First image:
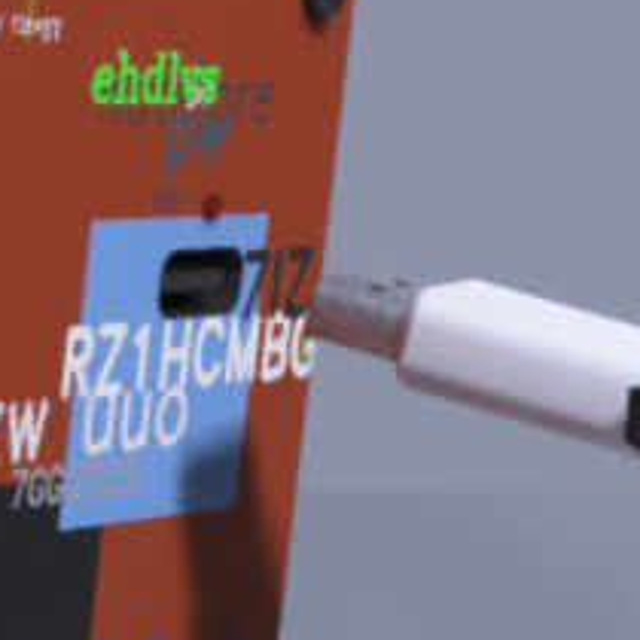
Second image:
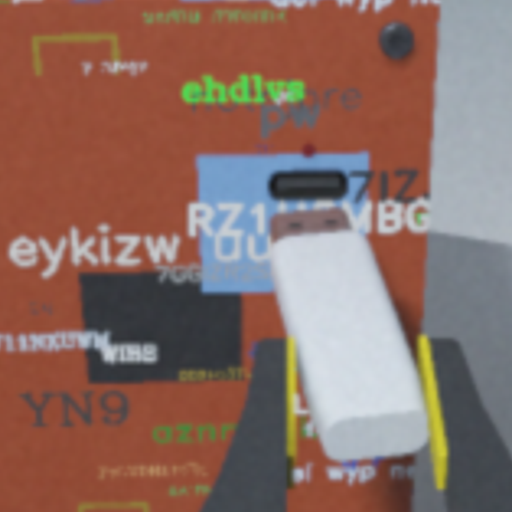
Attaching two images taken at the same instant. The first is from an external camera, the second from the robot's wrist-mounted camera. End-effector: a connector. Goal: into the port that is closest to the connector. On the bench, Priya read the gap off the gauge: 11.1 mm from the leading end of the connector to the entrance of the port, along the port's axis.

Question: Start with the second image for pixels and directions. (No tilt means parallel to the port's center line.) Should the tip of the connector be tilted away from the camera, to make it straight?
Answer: Yes
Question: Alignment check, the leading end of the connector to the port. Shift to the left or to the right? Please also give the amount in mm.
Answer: right, 1 mm
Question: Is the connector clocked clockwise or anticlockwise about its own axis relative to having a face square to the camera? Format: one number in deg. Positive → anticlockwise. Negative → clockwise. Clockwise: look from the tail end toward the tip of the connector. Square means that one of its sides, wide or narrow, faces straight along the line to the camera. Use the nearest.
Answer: -16
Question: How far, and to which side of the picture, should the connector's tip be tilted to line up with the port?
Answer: 7° to the right
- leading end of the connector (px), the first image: [336, 301]
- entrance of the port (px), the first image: [201, 282]
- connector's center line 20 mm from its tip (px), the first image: [611, 384]
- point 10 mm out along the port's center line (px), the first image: [326, 302]
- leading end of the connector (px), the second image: [307, 221]
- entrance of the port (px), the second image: [308, 185]
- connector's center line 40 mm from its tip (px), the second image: [377, 435]
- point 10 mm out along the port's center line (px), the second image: [312, 219]
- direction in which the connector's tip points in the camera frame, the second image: [-0.18, -0.62, 0.76]
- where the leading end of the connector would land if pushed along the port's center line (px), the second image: [302, 184]
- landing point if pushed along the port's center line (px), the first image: [195, 279]
